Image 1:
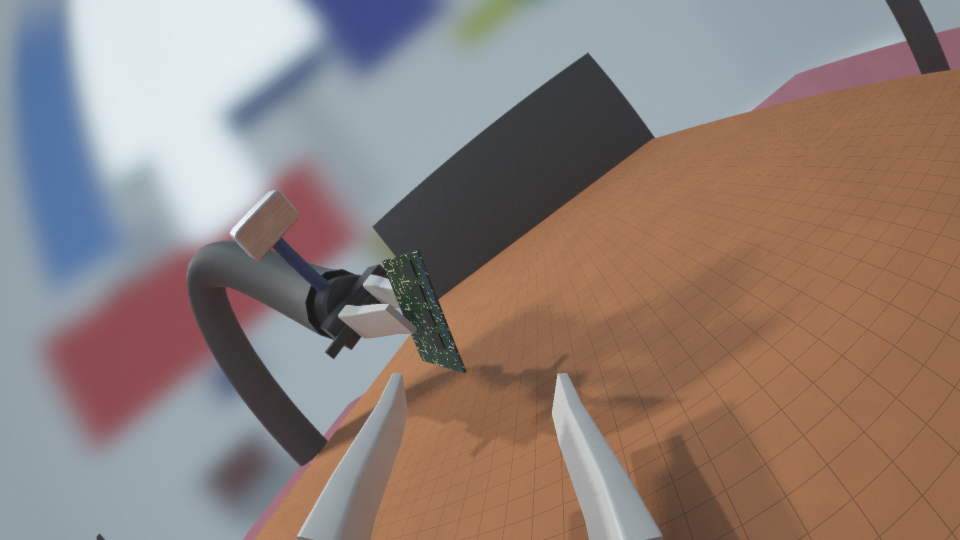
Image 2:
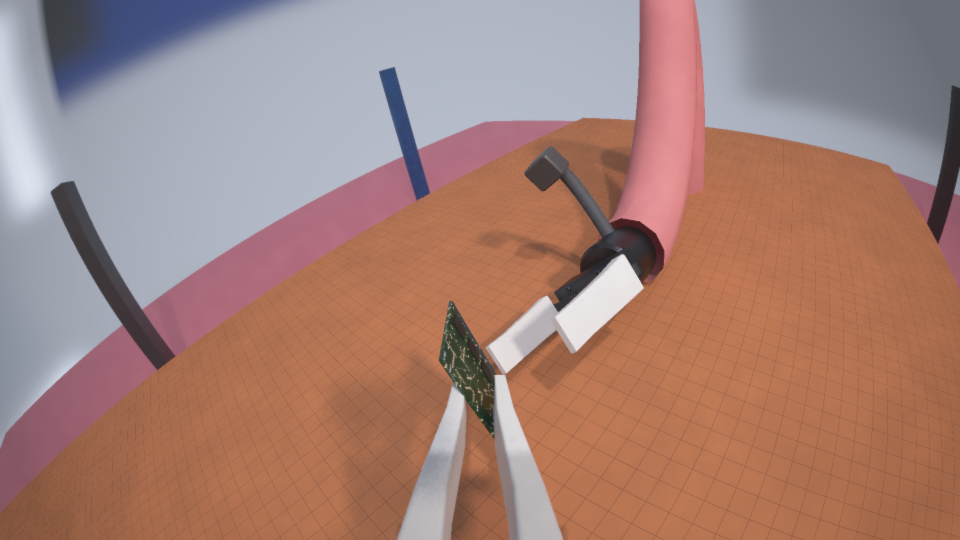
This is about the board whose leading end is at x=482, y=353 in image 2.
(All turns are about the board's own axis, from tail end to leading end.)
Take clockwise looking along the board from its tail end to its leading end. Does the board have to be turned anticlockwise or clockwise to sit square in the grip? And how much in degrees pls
27° clockwise

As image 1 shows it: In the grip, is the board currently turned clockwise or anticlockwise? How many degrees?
27° clockwise

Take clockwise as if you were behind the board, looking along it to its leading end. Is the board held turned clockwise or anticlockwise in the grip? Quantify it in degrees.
27° anticlockwise

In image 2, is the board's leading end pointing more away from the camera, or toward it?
Away

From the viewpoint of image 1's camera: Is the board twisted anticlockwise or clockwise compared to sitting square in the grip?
Clockwise
